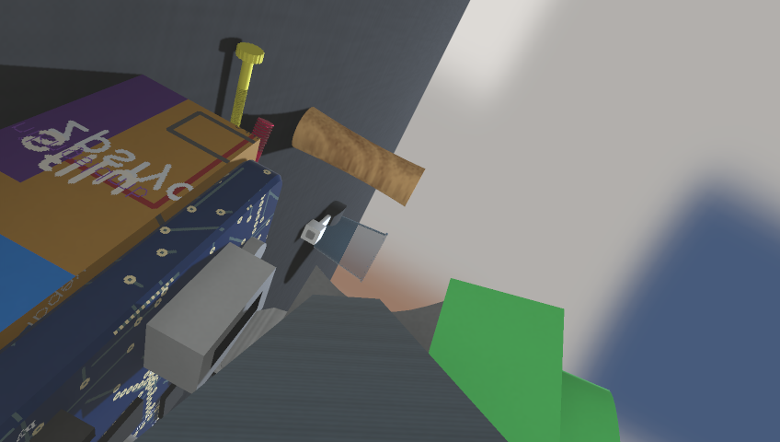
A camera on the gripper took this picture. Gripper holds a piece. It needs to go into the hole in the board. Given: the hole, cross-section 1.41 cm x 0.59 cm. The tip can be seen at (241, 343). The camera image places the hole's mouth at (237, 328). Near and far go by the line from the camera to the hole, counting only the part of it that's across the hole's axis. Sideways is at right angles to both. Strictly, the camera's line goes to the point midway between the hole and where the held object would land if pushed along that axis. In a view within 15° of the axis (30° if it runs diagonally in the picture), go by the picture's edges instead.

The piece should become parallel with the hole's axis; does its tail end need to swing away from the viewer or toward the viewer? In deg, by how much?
Away, 15 degrees
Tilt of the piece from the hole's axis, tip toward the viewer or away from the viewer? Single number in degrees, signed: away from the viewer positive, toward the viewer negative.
+15
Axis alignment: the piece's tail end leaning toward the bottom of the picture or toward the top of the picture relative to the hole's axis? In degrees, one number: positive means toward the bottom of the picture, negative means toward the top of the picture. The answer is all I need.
-9
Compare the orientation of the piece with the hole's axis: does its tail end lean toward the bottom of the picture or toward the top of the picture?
Up
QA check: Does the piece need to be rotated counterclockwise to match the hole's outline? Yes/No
No
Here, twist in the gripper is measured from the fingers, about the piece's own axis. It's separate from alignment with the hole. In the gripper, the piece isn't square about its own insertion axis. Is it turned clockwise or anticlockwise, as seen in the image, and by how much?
anticlockwise, 10°
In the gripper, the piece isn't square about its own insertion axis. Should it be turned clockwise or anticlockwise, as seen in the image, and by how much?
clockwise, 10°
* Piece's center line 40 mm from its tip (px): (473, 420)
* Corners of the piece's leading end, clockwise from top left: (256, 311), (259, 326), (225, 378), (220, 363)
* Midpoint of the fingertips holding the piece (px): (342, 350)
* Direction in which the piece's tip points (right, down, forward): [-0.95, -0.24, 0.19]
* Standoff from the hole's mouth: 1.8 mm
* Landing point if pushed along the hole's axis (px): (232, 338)
